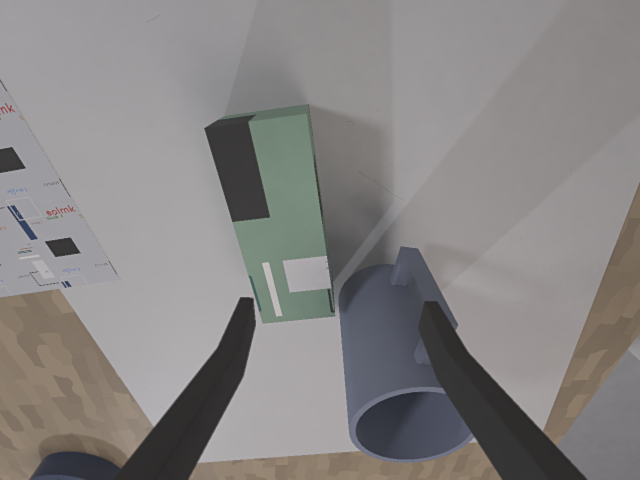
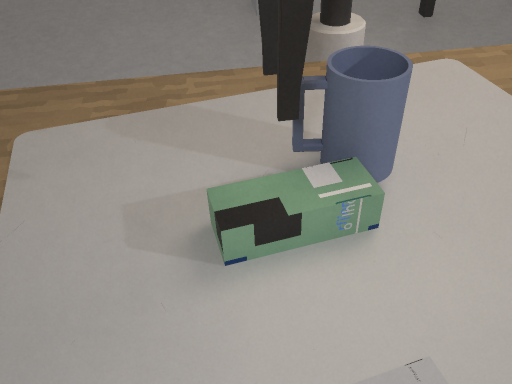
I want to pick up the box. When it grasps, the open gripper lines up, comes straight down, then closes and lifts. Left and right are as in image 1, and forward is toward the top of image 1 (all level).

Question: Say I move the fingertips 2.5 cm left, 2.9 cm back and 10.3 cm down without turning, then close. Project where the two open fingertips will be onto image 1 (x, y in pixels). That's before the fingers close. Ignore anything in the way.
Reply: [249, 241] and [339, 243]

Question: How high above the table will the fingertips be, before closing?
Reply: 0.4 cm

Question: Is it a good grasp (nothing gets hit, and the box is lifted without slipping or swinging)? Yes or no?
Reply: Yes

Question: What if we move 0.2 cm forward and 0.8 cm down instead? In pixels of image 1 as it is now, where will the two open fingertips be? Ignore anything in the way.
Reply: [258, 293] and [415, 297]

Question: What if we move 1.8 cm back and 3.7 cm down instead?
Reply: [271, 287] and [395, 289]
